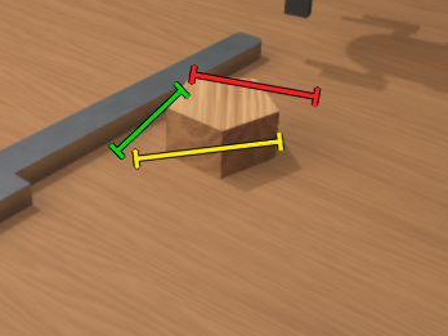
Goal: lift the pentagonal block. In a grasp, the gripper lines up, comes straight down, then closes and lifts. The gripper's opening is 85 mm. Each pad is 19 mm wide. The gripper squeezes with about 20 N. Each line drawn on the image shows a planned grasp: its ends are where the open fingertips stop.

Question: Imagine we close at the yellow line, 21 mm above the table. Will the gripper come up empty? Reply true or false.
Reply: true
